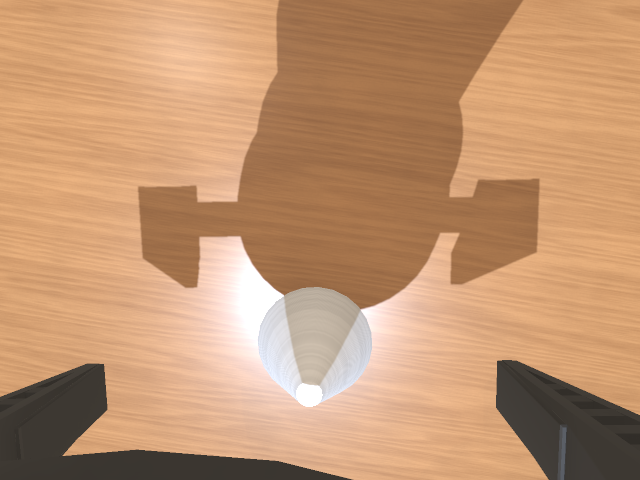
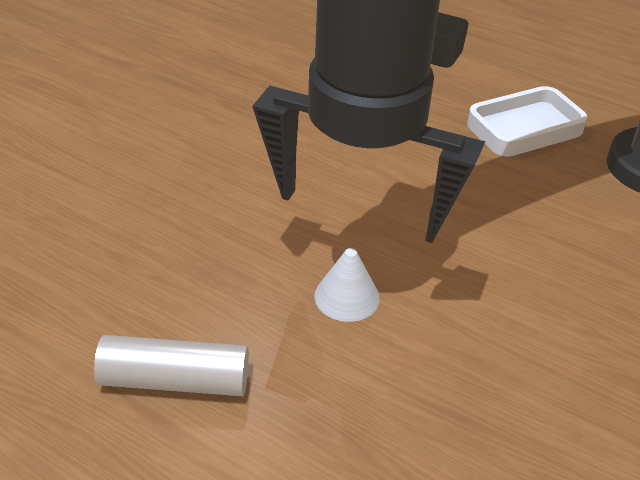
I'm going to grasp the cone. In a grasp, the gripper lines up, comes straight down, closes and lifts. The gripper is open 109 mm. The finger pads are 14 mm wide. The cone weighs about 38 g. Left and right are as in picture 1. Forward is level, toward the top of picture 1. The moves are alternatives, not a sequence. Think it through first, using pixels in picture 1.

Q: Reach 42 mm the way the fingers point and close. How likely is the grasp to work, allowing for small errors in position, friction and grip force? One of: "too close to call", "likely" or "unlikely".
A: Open fingertips: (164, 336) and (453, 333)
Their height above the table: 33 mm
Way in: clear.
The fingers overlap it by 8 mm from their tips.
They meet a corner or a slope.
That's too steep for friction to hold.
Answer: unlikely

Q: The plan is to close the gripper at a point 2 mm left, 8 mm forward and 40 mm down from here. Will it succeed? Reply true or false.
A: Open fingertips: (157, 317) and (450, 314)
Their height above the table: 34 mm
Way in: clear.
Between the pads: nothing. They close 5 mm to the side of it.
Answer: false

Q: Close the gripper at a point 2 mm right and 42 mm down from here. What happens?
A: Open fingertips: (169, 335) and (459, 332)
Their height above the table: 33 mm
Way in: clear.
The fingers overlap it by 7 mm from their tips.
They meet a corner or a slope.
That's too steep for friction to hold.
Answer: It slips out as the fingers close.

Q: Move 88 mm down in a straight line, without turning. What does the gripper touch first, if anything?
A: Path of the gripper's tip: (298, 385) to (312, 303)
Height above the table: 75 mm to -13 mm
After 76 mm, a finger hits the table at (432, 323).
Answer: The table

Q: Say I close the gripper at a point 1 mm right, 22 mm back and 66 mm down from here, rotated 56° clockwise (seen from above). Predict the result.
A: Open fingertips: (239, 265) and (382, 463)
Their height above the table: 9 mm
Way in: clear.
The fingers overlap it by 41 mm from their tips.
Width at the pads: 43 mm
Once gripped, the pads press on it about 25° from head-on.
Weight: about 38 g
Center of mass: (313, 355), 5 mm horizontally from the middle of where it's gripped
The pads can hold that.
Answer: It's held firmly, and lifts cleanly.
